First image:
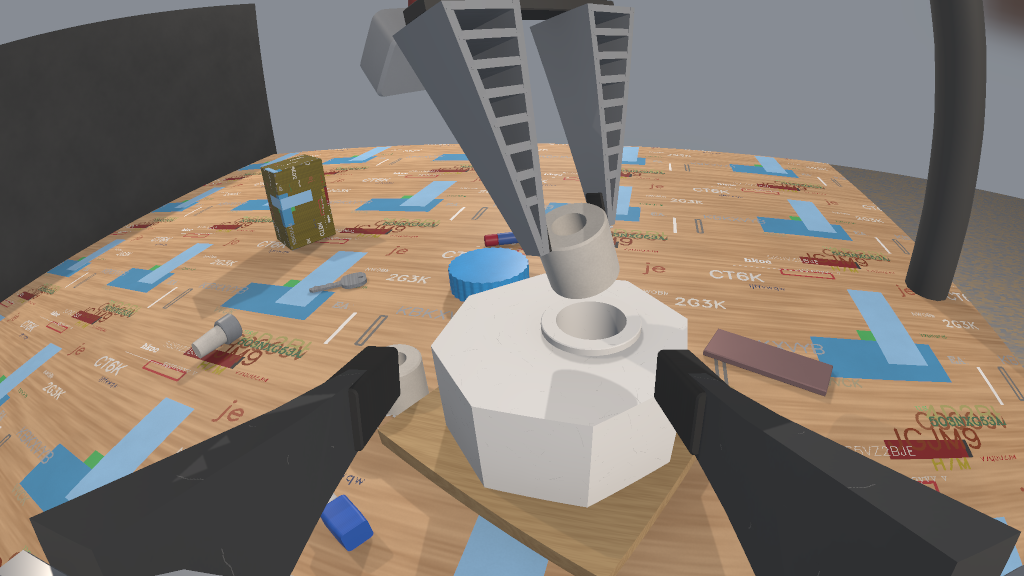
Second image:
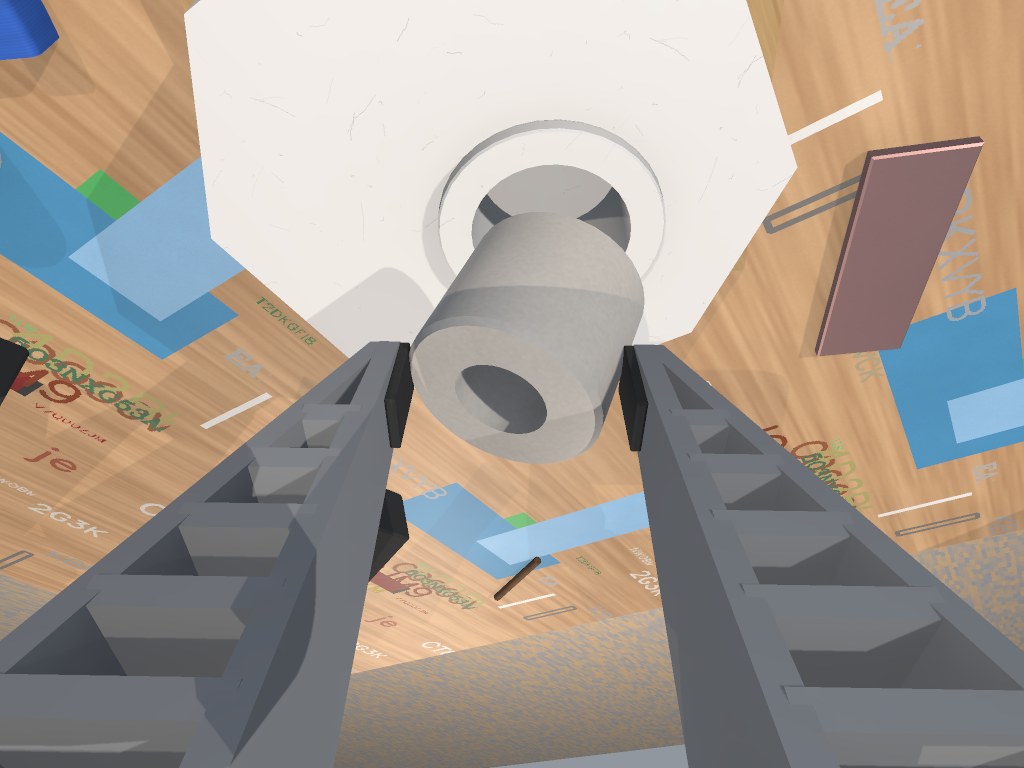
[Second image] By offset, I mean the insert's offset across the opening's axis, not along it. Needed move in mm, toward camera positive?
-4 mm

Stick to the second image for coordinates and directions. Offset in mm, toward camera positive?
4 mm

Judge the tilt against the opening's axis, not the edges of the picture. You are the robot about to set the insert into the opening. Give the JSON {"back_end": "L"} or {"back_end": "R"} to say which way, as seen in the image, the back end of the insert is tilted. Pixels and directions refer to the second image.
{"back_end": "L"}

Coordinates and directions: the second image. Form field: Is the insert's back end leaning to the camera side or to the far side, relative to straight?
The back end leans 2.7° to the camera side.

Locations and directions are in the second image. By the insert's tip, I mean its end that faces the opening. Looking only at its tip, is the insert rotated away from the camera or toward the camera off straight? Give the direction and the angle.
Away from the camera, 2.7°
